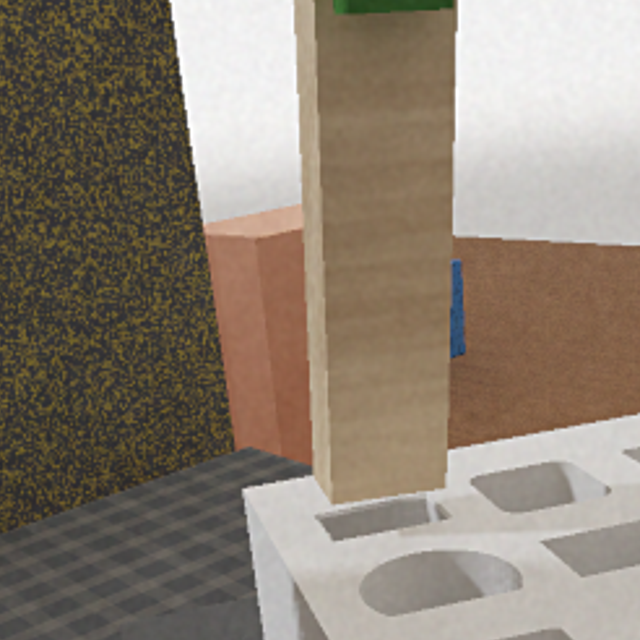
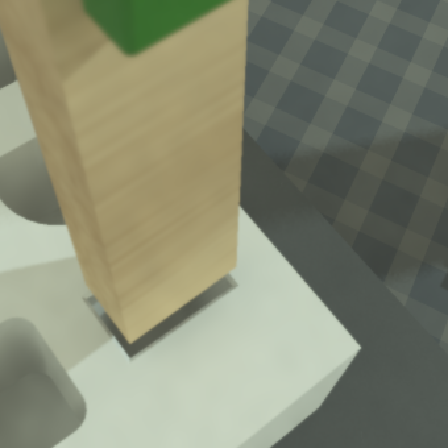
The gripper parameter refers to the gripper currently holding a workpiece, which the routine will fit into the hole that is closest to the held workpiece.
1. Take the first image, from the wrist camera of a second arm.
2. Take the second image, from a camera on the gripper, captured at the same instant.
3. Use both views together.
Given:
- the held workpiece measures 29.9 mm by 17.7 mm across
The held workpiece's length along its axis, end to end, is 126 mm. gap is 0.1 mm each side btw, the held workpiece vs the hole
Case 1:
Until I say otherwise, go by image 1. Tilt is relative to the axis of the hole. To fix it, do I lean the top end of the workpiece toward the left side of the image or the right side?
Left side
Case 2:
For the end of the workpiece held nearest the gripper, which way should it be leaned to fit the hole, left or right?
left
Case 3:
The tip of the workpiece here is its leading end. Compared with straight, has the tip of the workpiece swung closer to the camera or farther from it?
farther
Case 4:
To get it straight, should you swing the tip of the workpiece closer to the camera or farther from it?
closer
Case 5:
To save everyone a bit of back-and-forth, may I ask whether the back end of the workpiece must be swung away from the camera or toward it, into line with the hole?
Away
